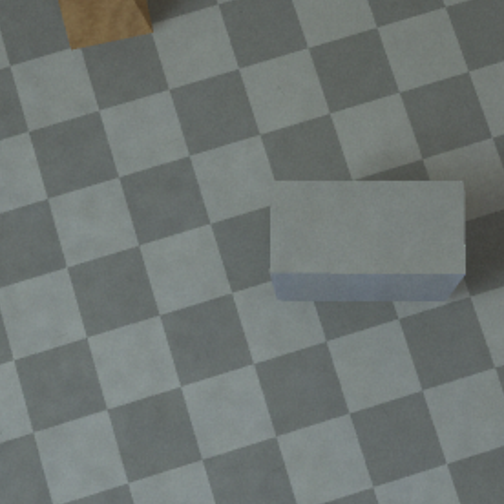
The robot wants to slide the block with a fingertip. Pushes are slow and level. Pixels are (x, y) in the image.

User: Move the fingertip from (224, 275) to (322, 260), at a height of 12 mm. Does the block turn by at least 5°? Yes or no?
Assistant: No
